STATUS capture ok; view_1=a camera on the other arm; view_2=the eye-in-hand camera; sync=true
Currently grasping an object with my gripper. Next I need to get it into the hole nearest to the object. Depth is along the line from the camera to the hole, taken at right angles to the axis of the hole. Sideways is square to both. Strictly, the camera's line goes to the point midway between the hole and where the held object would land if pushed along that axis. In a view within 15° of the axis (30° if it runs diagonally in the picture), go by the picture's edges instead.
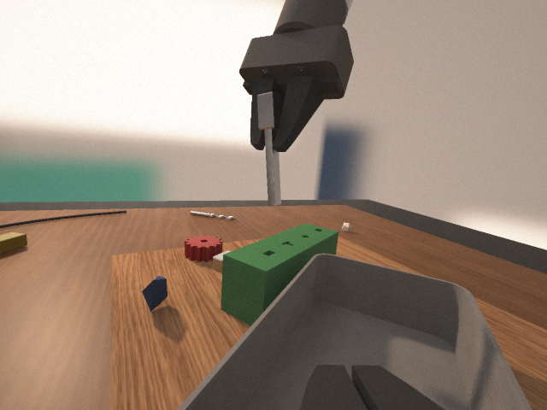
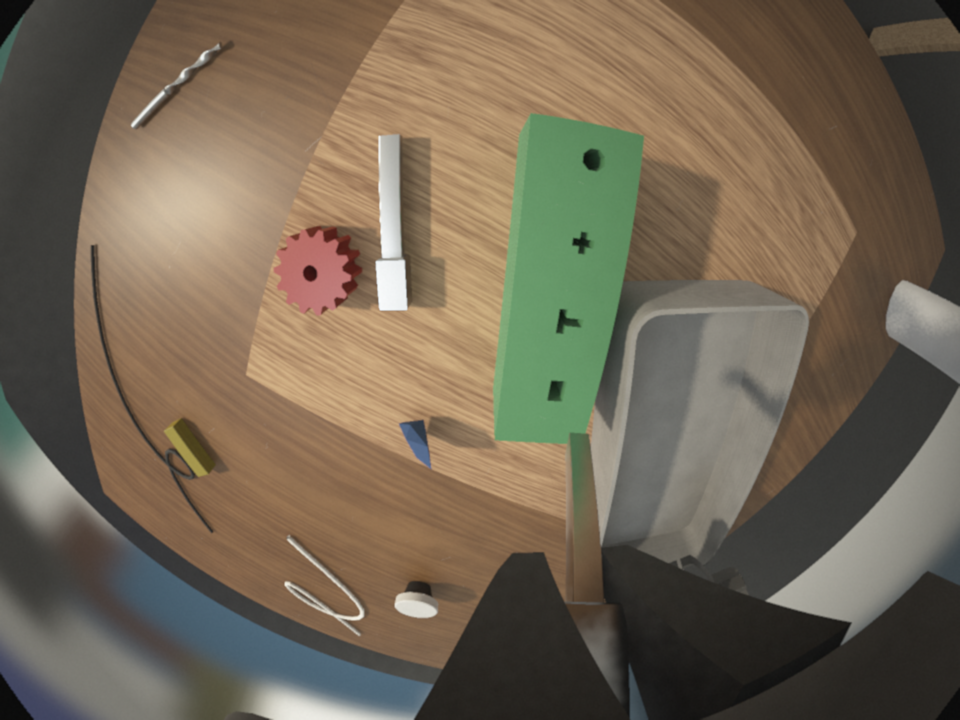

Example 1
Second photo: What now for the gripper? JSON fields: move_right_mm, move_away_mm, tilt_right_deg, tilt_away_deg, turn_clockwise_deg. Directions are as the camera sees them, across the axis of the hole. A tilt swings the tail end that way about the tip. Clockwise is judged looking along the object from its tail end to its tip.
{"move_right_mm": -1.1, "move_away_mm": 3.8, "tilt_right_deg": 8, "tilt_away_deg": 4, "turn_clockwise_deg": 4}
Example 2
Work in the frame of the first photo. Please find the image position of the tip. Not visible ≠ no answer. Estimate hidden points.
[274, 204]
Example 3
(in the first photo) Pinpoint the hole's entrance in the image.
[269, 253]
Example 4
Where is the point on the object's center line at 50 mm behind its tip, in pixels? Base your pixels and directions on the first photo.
[271, 145]
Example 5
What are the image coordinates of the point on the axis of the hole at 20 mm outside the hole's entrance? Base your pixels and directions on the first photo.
[270, 231]
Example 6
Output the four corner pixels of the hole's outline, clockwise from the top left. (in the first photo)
[261, 253], [269, 250], [275, 252], [268, 256]
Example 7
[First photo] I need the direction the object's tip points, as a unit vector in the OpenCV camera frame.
[0.05, 0.99, 0.11]
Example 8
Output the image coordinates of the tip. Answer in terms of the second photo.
[576, 445]
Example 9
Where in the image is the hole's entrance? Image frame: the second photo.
[556, 391]
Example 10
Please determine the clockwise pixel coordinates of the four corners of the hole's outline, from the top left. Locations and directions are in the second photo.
[551, 380], [566, 381], [562, 401], [547, 400]
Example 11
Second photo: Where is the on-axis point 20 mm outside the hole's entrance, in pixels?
[564, 416]
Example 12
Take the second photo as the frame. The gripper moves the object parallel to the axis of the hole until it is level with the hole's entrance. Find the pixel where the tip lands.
[557, 383]
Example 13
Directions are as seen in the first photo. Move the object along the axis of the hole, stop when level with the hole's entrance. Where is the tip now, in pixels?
[271, 251]
